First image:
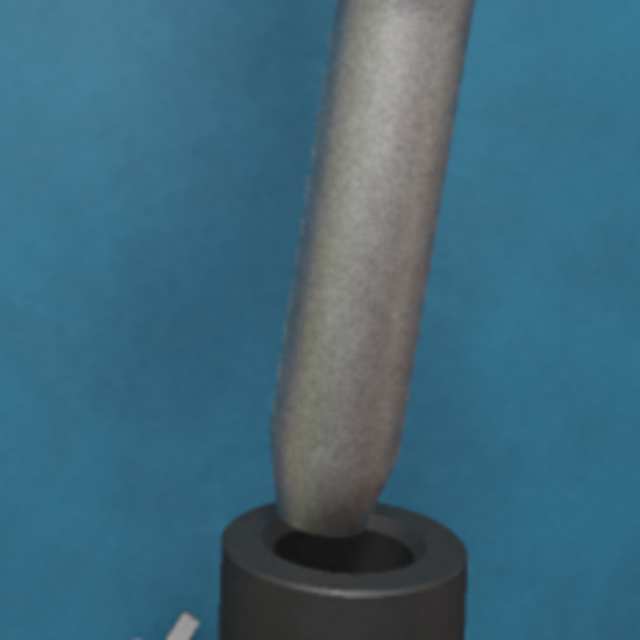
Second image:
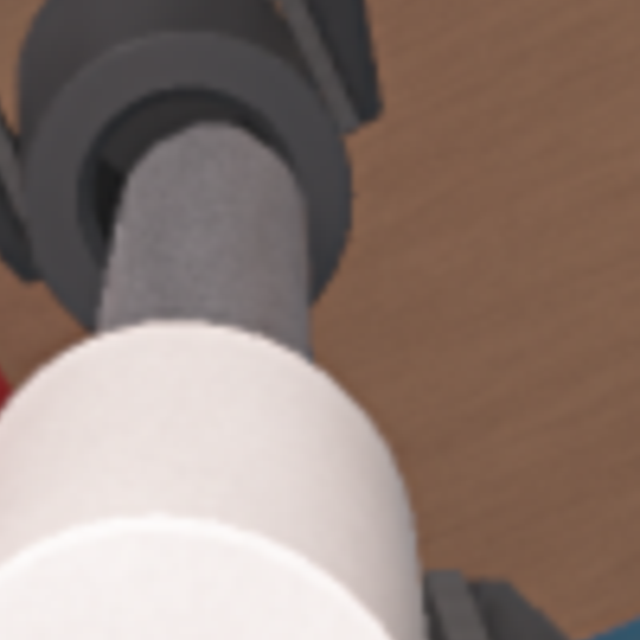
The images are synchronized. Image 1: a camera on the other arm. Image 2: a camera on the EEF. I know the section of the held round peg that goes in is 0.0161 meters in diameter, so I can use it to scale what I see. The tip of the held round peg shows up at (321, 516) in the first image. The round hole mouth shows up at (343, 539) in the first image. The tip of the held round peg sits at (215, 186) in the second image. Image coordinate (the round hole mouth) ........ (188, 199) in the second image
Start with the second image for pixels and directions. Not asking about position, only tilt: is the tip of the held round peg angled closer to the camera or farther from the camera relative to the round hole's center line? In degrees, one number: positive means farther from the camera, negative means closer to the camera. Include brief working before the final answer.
Tip at (215, 186)
50 mm back along its center line: (196, 427)
If it were straight, that would be at (290, 432)
The difference has a component of 29.0 px closer to the camera
At about 14.58 px/mm, that's 29.0 / 14.58 = 2.0 mm
Its back end leans asin(2.0 / 50) = 2° that way, so its tip points farther from the camera
So: 2
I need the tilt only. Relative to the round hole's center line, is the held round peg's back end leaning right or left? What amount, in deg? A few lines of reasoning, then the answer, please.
Tip at (215, 186)
50 mm back along its center line: (196, 427)
If it were straight, that would be at (290, 432)
The difference has a component of 89.1 px left
At about 14.58 px/mm, that's 89.1 / 14.58 = 6.1 mm
Its back end leans asin(6.1 / 50) = 7° that way, so its tip points right
So: Left, 7°
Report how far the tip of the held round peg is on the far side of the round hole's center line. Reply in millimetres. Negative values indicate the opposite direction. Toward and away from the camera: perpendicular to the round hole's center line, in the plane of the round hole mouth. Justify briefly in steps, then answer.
The second image: tip at (215, 186), round hole at (188, 199)
The first image: tip at (321, 516), round hole at (343, 539)
Let g be the gap along the axis, d the offset away from the second image's camera, and s the offset to the right in the second image
s ≈ 2.7 mm
In the second image it looks -0.4 mm out along the axis: 0.33 g + 0.94 d - 0.02 s = -0.4
In the first image it looks 2.5 mm out along the axis: 0.93 g + 0.36 d + 0.02 s = 2.5
Solving: g = 3.2 mm, d = -1.5 mm
So: -1.5
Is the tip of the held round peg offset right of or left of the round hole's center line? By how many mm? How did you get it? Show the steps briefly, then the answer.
Tip at (215, 186), round hole at (188, 199)
Gap along the axis ≈ 3.2 mm
Pushed straight in, it lands at (212, 174)
Its miss has a component of 29.9 px right
Scale that way ≈ 11.0 px/mm
Offset = 29.9 / 11.0 = 2.7 mm
So: Right, 2.7 mm
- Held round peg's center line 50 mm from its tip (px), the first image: (386, 112)
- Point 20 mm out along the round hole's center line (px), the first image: (349, 378)
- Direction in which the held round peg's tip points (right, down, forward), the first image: [-0.15, 0.99, 0.09]
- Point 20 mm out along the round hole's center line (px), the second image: (210, 282)
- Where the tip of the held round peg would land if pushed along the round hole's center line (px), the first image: (320, 542)
